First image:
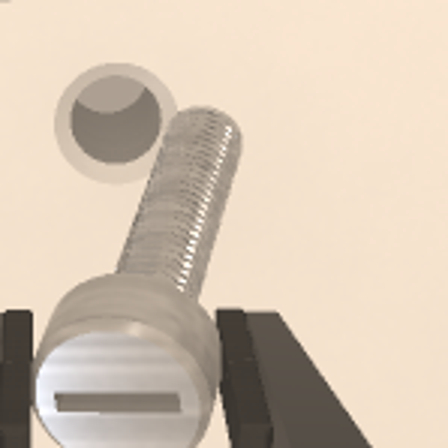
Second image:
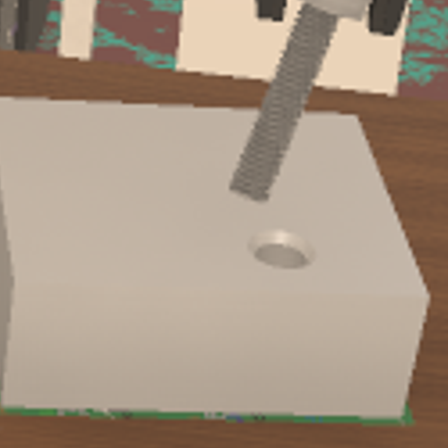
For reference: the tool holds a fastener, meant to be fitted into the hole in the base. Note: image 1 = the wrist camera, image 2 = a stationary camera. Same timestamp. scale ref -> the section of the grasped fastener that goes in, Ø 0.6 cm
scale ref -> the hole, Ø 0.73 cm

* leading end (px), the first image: (204, 139)
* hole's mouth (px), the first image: (116, 123)
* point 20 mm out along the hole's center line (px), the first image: (129, 190)
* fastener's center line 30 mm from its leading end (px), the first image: (129, 366)
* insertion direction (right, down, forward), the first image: [-0.01, -0.21, 0.98]
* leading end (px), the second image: (247, 194)
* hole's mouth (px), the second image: (281, 249)
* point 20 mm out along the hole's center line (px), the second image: (304, 125)
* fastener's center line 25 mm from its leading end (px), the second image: (315, 26)
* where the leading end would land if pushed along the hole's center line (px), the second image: (238, 247)
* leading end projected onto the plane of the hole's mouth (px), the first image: (195, 113)
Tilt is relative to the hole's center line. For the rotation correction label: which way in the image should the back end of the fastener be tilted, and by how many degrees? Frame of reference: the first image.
Right, 14°
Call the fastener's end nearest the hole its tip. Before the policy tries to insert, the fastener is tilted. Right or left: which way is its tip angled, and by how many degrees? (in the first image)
Right, 14 degrees
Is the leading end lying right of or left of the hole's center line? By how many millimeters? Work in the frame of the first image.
right, 6.2 mm
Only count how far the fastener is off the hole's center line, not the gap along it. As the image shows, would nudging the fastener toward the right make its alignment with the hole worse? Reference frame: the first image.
Yes
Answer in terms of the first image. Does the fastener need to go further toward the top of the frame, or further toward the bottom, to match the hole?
Further toward the bottom
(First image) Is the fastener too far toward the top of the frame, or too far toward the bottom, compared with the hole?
Too far toward the top
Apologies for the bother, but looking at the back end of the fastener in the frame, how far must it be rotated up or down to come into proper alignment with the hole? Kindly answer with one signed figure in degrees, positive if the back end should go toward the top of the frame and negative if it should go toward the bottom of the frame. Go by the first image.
+15°
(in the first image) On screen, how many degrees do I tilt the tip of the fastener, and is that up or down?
15°, down
